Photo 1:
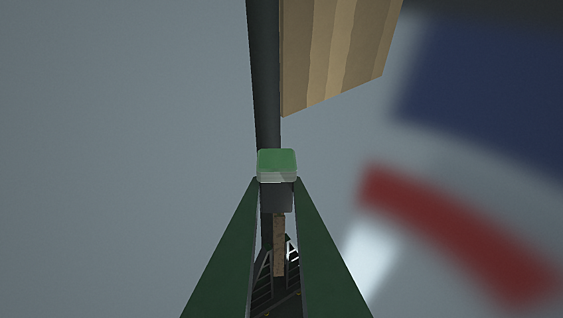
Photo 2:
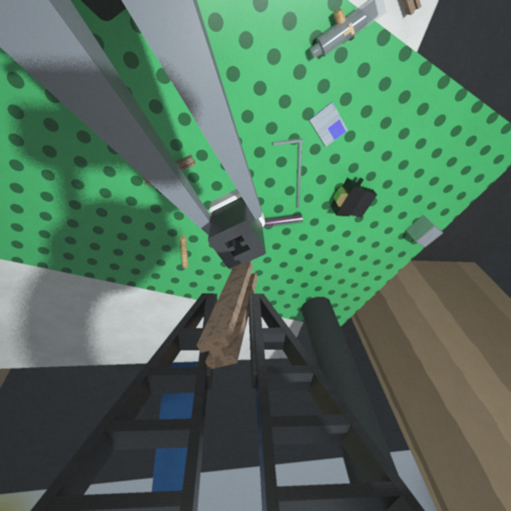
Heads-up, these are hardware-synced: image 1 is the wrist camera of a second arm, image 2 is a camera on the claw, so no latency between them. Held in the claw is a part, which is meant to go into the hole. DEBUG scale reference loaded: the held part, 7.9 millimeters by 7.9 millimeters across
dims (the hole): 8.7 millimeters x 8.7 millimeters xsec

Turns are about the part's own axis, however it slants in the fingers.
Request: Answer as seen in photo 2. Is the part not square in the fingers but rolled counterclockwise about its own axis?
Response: Yes
